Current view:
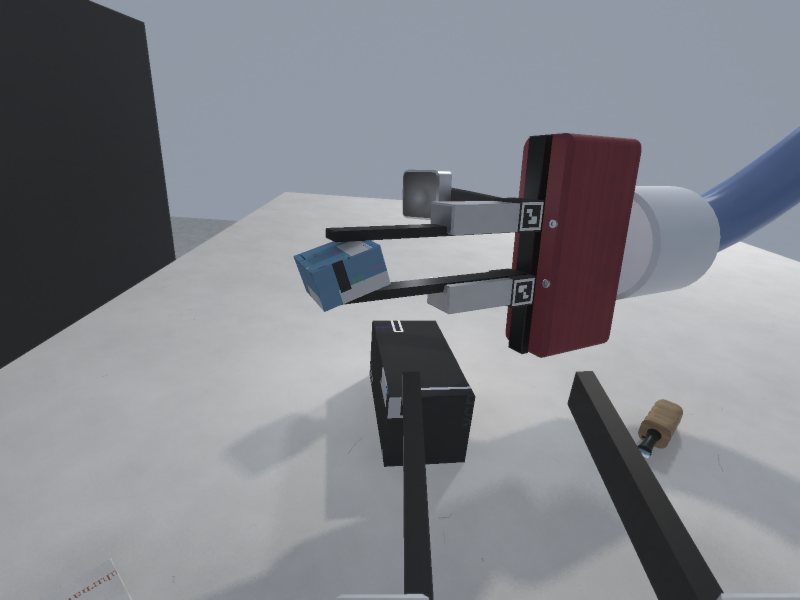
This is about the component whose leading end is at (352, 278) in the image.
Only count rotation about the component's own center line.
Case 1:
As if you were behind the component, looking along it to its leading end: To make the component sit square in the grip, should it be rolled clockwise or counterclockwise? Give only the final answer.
counterclockwise
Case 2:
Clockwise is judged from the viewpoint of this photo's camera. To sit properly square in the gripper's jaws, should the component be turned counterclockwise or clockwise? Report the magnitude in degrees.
clockwise, 18°
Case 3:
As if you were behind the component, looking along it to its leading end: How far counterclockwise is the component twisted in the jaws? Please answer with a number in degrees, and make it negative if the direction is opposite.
-18
